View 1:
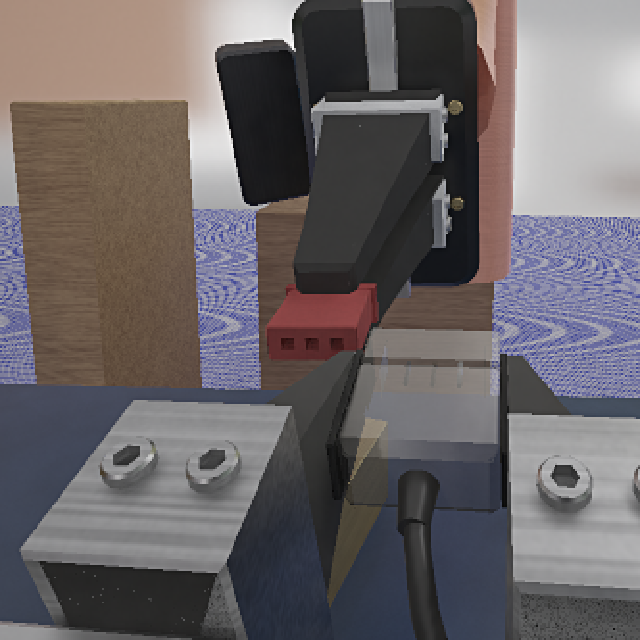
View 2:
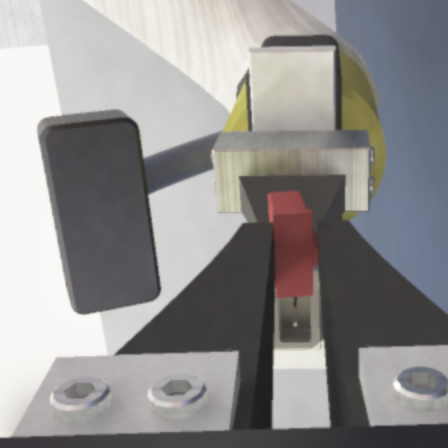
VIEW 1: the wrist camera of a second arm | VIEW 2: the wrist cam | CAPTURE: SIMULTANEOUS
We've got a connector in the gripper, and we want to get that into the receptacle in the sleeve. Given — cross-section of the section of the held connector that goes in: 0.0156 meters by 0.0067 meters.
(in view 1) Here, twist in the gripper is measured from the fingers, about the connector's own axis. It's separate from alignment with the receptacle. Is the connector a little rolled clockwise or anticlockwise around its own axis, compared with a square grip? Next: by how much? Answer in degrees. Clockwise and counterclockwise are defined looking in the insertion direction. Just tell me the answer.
0°

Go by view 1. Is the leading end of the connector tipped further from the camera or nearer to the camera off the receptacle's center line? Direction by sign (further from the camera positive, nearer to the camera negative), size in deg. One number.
-9

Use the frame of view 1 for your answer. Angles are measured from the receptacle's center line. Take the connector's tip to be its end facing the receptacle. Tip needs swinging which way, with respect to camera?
Away from the camera.

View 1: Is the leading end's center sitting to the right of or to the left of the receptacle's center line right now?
left

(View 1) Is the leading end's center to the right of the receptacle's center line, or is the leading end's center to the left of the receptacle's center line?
left

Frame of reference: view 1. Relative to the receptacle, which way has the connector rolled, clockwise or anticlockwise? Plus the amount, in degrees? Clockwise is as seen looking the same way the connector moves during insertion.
0°

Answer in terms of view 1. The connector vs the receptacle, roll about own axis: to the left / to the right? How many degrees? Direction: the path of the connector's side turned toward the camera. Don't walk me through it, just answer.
0°
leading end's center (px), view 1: [312, 344]
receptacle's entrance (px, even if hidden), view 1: [435, 357]
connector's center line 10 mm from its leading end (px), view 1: [326, 315]
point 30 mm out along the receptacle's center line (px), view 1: [448, 261]
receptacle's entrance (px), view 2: [294, 311]
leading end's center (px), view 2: [285, 226]
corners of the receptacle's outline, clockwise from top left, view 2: [276, 279], [310, 279], [311, 342], [279, 342]
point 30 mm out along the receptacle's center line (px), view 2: [288, 392]
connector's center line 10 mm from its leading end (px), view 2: [290, 244]
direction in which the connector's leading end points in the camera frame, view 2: [-0.13, -0.39, 0.91]
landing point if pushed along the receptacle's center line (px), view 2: [285, 225]
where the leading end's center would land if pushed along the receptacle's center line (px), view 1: [310, 347]

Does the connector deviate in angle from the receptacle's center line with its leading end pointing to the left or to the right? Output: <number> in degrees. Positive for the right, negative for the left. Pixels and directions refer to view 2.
-8

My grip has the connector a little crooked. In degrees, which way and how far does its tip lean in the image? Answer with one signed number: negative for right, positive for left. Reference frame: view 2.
8°

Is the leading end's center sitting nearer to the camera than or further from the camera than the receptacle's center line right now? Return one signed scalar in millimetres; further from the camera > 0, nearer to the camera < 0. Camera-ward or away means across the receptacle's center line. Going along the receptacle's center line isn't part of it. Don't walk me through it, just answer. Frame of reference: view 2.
-20.7

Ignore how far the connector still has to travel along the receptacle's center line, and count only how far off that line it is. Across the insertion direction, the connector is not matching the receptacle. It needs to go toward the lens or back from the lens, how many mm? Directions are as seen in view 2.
Back from the lens, 20.7 mm.
